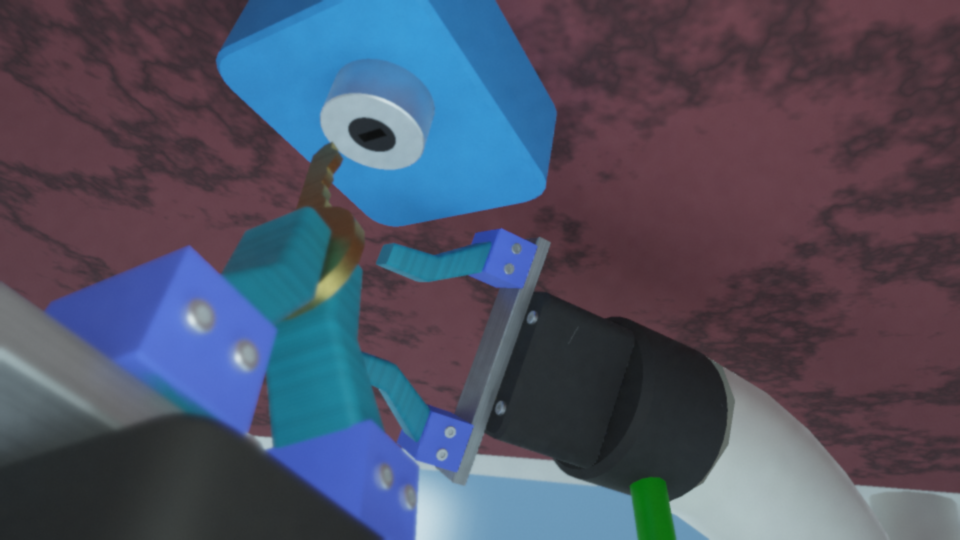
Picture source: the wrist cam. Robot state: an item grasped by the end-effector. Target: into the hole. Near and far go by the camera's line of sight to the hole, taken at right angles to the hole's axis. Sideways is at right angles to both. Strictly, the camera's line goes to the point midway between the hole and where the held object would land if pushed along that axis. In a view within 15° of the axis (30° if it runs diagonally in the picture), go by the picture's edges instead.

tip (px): (331, 147)
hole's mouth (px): (372, 135)
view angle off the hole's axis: 51°
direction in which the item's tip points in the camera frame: [-0.03, -0.69, 0.73]
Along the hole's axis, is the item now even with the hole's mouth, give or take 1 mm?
no
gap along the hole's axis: 19 mm
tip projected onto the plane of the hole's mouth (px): (353, 91)
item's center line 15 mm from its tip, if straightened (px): (312, 195)
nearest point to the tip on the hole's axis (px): (352, 188)
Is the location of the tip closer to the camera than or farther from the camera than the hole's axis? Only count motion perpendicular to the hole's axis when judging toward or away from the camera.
closer
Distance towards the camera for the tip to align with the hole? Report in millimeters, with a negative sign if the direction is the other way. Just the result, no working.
-14
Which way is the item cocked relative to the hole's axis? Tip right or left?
left
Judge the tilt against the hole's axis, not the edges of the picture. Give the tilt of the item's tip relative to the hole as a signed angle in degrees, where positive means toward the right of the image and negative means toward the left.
-4°
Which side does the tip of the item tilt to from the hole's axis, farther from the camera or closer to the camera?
farther
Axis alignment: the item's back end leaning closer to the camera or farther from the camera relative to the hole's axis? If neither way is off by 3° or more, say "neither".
closer
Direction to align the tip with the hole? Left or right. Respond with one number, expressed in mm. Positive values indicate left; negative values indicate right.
-9
